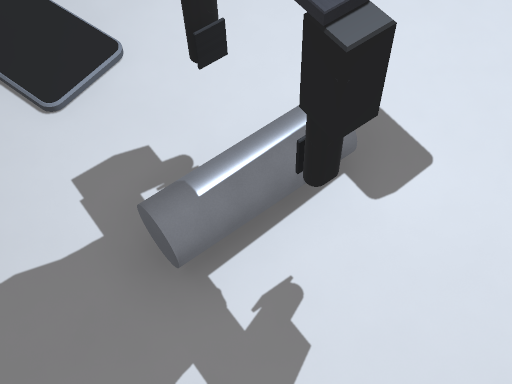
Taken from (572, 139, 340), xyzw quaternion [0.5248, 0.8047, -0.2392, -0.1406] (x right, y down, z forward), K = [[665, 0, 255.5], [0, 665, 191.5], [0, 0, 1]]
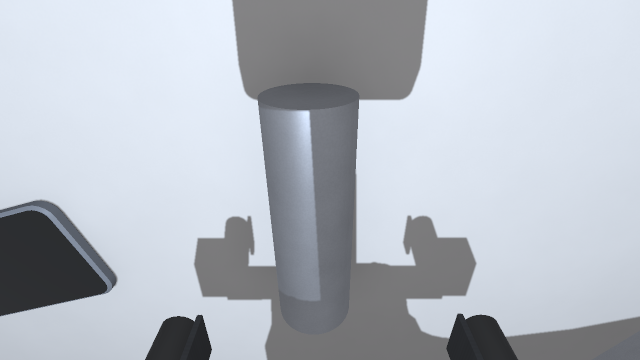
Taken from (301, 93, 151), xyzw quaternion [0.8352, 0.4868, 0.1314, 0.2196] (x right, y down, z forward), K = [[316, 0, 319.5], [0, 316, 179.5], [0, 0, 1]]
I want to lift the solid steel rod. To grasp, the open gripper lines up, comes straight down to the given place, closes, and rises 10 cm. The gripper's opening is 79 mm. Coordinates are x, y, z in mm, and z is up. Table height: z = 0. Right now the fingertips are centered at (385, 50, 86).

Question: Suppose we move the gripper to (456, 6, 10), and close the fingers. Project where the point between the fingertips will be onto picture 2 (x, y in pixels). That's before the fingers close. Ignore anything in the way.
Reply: (319, 308)

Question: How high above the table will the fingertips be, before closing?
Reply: 10 mm

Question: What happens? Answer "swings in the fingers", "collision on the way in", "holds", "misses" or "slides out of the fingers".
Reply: misses
